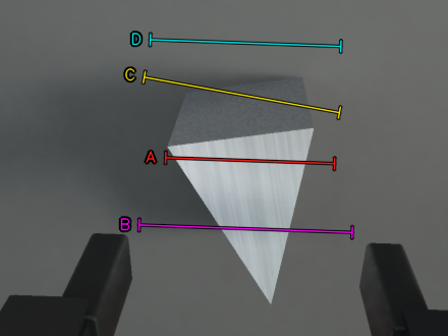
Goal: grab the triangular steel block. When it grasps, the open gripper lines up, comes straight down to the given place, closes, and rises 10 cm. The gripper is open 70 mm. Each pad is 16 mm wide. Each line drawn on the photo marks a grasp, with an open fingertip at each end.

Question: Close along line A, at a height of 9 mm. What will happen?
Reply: It's held firmly, and lifts cleanly.
